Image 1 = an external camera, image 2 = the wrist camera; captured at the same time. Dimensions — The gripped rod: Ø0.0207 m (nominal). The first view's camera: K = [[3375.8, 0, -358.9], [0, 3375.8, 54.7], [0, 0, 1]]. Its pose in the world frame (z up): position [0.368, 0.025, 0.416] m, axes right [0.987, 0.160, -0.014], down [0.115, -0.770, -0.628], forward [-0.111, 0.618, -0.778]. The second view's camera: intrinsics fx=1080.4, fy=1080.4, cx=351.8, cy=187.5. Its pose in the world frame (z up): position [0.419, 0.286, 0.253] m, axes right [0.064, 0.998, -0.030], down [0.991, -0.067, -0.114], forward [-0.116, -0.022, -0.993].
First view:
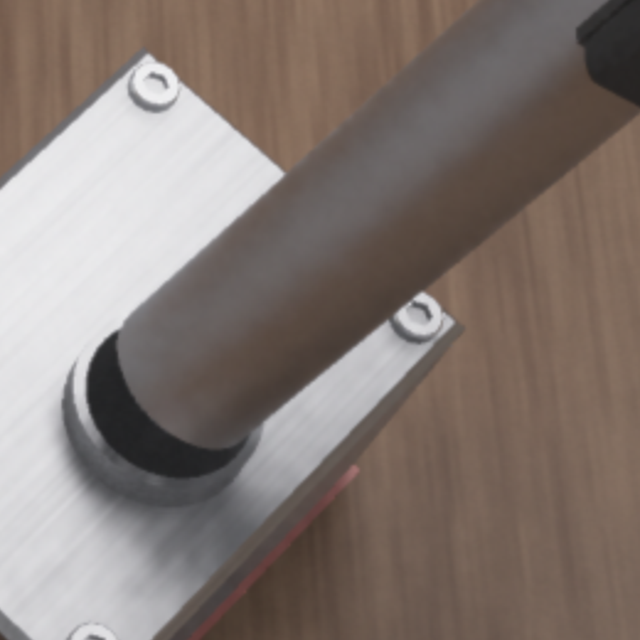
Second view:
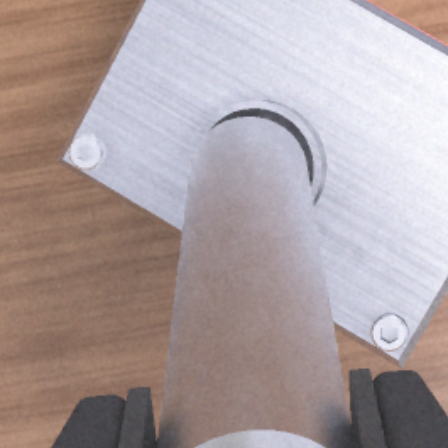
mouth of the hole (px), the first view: (169, 397)
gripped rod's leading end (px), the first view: (177, 383)
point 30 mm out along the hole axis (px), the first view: (240, 293)
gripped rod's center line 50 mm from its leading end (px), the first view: (431, 165)
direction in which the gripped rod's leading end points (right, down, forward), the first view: [-0.47, 0.56, 0.68]
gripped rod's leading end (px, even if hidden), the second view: (248, 168)
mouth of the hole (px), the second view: (254, 168)
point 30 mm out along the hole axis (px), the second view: (210, 179)
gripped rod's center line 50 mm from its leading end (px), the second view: (252, 297)
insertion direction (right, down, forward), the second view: [0.14, -0.08, 0.99]
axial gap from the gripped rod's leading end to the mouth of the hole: 4.2 mm
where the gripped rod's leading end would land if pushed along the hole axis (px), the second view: (254, 167)
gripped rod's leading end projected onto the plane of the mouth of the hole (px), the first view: (168, 397)
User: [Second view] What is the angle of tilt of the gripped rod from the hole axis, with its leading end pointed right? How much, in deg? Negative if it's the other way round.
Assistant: -13.3
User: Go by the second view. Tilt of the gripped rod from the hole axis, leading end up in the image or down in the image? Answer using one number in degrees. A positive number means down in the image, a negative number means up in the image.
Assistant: -17.2
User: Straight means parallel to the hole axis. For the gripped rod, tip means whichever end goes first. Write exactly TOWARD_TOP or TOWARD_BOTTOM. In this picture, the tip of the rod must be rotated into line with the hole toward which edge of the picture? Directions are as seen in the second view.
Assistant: TOWARD_BOTTOM
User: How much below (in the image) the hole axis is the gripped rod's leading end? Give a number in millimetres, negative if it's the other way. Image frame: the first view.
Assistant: 0.0
